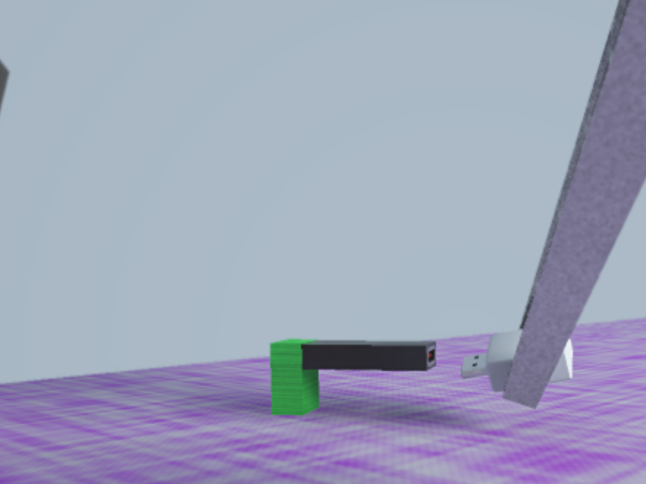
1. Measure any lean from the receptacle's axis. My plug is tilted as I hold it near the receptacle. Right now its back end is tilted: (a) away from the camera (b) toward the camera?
b

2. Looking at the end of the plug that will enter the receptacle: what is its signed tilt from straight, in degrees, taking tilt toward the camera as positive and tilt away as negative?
-4°

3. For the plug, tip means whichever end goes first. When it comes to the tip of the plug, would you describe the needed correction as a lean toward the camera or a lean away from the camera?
Toward

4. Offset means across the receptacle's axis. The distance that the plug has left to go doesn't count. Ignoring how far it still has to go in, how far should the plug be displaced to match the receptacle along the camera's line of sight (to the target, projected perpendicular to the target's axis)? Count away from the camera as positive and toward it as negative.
+11.4 mm

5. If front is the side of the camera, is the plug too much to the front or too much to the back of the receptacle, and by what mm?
Too much to the front, 11.4 mm.

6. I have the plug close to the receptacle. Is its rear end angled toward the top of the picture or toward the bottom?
Top

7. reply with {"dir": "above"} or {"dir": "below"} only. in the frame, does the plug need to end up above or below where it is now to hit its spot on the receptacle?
{"dir": "above"}

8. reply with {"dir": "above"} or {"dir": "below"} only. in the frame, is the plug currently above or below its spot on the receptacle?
{"dir": "below"}
